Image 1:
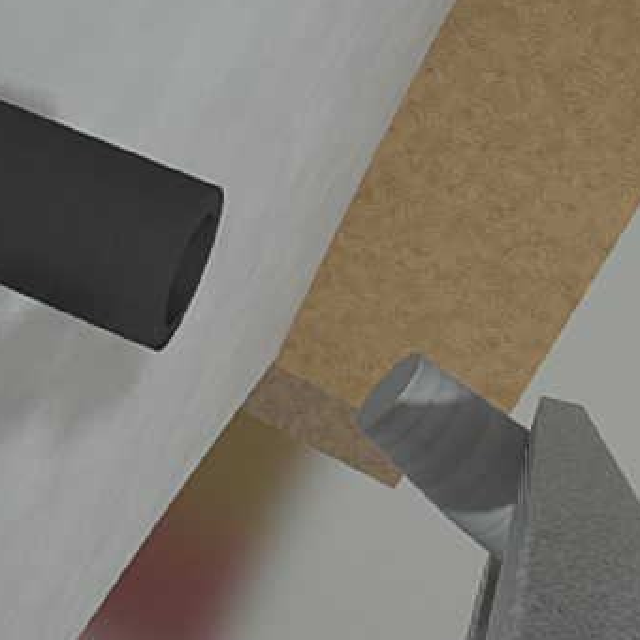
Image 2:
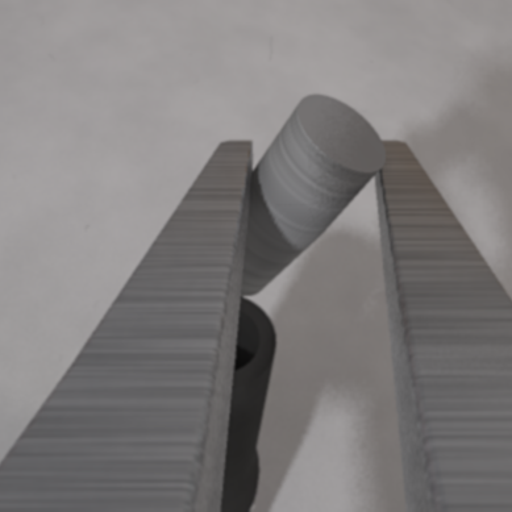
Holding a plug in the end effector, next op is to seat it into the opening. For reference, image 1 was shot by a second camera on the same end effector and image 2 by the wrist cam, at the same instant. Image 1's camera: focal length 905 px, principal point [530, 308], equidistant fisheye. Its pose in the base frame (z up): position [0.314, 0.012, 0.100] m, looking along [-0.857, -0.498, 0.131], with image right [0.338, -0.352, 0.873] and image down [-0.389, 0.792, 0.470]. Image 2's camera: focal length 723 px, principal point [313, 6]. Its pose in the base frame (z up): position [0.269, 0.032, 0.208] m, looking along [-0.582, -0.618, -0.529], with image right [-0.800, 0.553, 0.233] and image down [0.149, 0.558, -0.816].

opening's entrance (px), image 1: [189, 269]
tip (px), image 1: [387, 389]
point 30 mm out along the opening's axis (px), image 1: [411, 357]
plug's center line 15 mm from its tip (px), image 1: [477, 465]
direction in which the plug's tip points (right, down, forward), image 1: [-0.69, -0.65, -0.32]
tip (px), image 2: [237, 266]
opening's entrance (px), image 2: [221, 337]
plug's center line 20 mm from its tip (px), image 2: [297, 189]
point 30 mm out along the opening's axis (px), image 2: [237, 225]
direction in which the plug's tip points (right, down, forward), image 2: [-0.52, 0.75, 0.40]
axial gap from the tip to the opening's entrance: 28 mm
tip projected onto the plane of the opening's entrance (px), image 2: [221, 373]
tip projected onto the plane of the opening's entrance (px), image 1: [166, 302]
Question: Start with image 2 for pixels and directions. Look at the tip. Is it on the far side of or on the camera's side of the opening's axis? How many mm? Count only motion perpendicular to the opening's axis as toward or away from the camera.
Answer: 8 mm to the camera's side
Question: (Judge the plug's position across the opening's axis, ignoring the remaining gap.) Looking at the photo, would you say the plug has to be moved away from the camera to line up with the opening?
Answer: Yes
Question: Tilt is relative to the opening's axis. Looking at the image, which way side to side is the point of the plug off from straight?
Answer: Left
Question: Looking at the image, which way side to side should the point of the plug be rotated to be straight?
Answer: Right
